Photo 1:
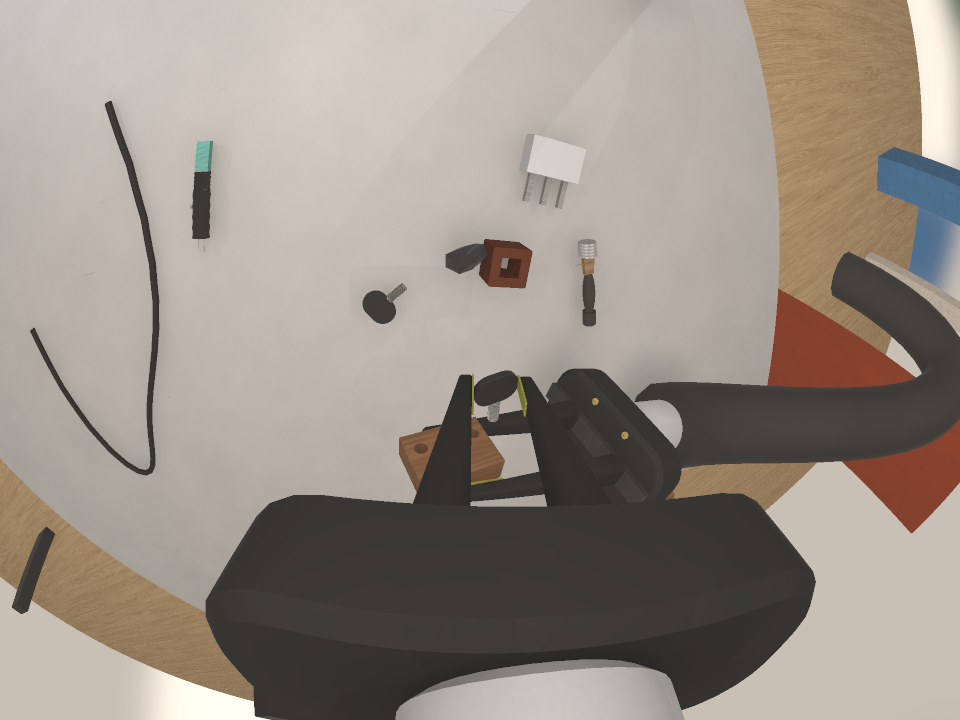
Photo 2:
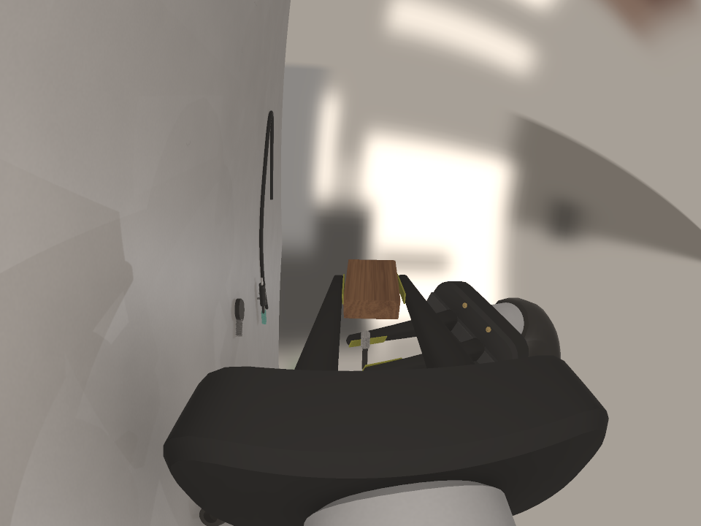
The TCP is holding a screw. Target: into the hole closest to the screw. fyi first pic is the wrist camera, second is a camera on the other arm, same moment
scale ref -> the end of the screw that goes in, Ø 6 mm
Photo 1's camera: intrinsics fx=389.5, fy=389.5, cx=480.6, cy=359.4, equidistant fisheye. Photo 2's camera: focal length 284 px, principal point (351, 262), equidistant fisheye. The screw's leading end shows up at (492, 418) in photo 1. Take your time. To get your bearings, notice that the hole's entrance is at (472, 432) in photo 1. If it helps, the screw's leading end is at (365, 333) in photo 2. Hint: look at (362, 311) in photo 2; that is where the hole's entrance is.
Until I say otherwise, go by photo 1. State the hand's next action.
Swing the screw's tail end 4.8° right and 3.6° away from the camera, pivoting on its leading end. Move the screw 8.8 mm left and 3.4 mm towards the camera. Then guide it straight in.

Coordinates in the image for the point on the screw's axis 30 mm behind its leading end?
(497, 375)

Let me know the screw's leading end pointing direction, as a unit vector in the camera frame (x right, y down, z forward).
[-0.05, 0.76, 0.65]

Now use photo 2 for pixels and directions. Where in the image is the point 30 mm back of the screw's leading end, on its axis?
(364, 359)

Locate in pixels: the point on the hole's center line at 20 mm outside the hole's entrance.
(361, 333)

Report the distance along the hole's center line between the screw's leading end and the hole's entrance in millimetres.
10.5 mm

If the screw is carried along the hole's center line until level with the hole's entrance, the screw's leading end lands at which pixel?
(365, 321)

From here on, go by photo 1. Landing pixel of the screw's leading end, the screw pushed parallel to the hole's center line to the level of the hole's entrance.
(489, 431)

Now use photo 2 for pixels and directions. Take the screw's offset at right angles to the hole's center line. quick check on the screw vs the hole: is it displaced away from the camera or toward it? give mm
toward the camera, 9.1 mm

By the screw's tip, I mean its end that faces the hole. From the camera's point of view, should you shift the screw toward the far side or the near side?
The far side
